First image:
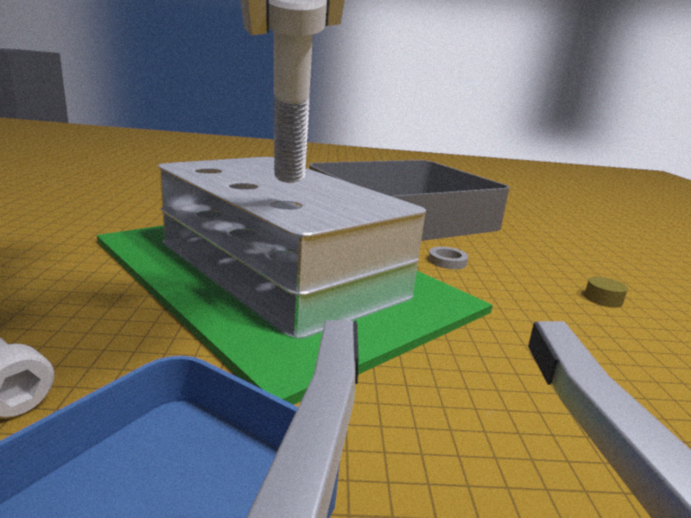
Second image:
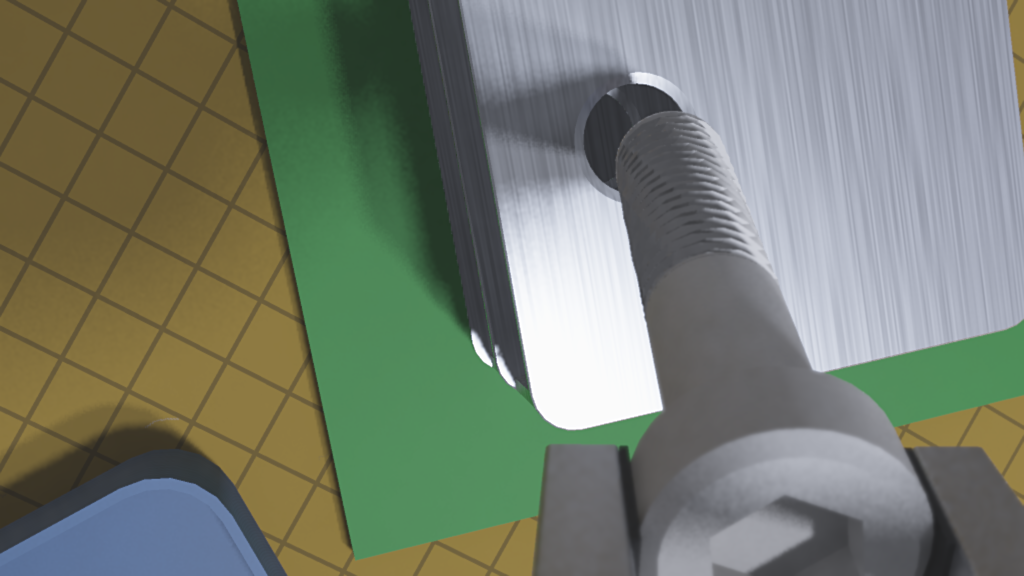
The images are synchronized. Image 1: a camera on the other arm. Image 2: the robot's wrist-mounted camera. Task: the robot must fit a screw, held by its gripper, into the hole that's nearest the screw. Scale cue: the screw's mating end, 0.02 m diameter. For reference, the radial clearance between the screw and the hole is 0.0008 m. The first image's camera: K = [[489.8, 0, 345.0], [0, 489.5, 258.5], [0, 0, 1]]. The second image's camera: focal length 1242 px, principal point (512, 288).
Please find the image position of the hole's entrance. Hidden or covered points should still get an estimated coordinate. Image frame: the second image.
(637, 139)
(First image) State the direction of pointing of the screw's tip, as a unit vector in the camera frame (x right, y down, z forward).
[-0.10, 0.69, 0.72]
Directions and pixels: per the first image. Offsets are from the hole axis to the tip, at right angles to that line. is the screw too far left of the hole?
no
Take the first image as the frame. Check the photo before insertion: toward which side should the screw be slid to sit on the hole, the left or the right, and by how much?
The left, 1.2 mm
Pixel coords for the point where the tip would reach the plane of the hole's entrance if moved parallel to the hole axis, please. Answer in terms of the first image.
(288, 205)
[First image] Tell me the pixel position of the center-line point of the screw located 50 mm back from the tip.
(291, 102)
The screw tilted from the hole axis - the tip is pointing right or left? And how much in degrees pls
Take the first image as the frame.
right, 1°
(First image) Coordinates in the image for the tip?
(289, 174)
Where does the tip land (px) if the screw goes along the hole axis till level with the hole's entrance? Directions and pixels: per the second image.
(635, 158)
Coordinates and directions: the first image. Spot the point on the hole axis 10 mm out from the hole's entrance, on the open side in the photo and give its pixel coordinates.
(287, 189)
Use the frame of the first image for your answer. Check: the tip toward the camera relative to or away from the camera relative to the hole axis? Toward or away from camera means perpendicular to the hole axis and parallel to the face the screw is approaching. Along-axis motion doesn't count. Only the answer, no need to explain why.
toward
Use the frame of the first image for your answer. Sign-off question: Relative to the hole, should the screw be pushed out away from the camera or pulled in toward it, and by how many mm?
Out away from the camera, 3.6 mm
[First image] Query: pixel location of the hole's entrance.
(286, 204)
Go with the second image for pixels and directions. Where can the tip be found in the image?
(669, 160)
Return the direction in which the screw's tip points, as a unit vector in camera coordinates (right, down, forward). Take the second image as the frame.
[0.00, -0.48, 0.88]
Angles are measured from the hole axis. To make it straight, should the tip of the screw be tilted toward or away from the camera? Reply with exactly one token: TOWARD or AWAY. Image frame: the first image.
TOWARD
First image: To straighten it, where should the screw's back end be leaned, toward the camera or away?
It should be leaned away from the camera.
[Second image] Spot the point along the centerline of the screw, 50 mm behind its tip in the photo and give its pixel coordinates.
(709, 296)
